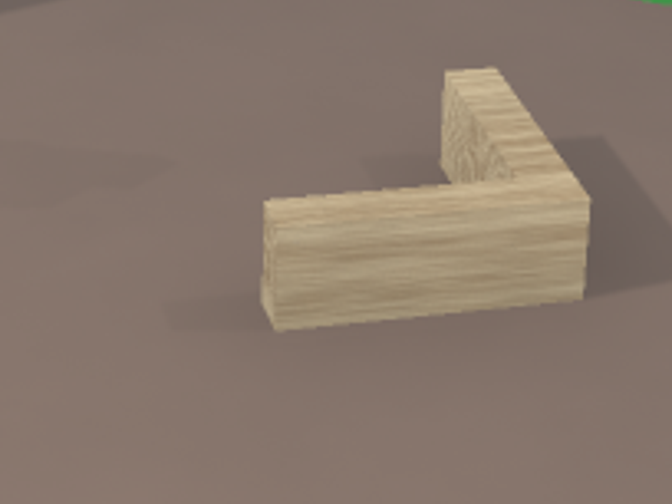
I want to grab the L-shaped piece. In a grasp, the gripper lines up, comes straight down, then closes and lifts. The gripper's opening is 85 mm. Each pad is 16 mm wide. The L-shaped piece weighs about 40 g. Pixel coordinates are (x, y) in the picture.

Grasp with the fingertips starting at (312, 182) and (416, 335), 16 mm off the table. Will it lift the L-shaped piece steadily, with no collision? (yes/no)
yes
